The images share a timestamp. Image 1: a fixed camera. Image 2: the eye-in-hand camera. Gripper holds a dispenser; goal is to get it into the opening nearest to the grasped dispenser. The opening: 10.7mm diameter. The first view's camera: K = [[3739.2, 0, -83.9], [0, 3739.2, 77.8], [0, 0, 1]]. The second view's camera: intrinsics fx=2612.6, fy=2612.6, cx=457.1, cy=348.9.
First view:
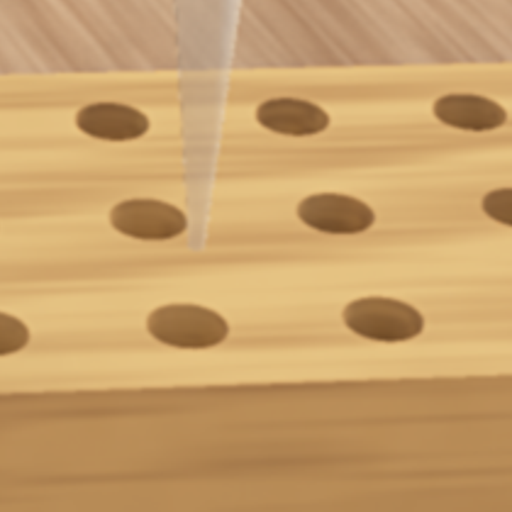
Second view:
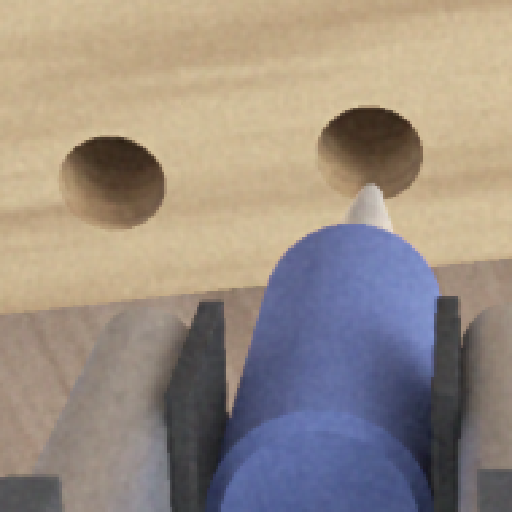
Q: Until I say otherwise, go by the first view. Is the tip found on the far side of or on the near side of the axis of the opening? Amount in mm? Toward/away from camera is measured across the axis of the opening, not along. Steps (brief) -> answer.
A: The first view: tip at [195, 248], opening at [187, 325]
The second view: tip at [370, 194], opening at [369, 154]
Let g be the gap along the axis, d the offset away from the first view's camera, and s the offset to the right in the first view
s ≈ 0.1 mm
In the first view it looks 9.9 mm out along the axis: 0.84 g + 0.54 d = 9.9
In the second view it looks 3.8 mm out along the axis: 0.46 g - 0.88 d + 0.09 s = 3.8
Solving: g = 10.9 mm, d = 1.4 mm
=> 1.4 mm to the far side
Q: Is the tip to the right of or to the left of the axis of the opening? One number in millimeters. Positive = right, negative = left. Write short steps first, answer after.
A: Tip at [195, 248], opening at [187, 325]
Gap along the axis ≈ 10.9 mm
Pushed straight in, it lands at [188, 320]
Its miss has a component of 0.5 px right
Scale that way ≈ 7.83 px/mm
Offset = 0.5 / 7.83 = 0.1 mm
=> +0.1
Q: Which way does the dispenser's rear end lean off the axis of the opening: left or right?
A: Left
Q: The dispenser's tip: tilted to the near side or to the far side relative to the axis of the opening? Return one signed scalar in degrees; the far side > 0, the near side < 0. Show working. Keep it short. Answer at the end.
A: If it were straight, the dispenser would be seen about 58° from end-on
It's seen about 73° from end-on
Its rear end leans 73 - 58 = 15° to the far side, so its tip points to the near side
=> -15
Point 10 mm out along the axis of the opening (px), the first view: [194, 259]
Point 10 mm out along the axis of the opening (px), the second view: [368, 202]
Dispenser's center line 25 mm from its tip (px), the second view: [360, 258]
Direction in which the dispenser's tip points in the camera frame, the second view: [0.00, -0.28, 0.96]
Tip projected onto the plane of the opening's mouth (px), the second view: [371, 142]
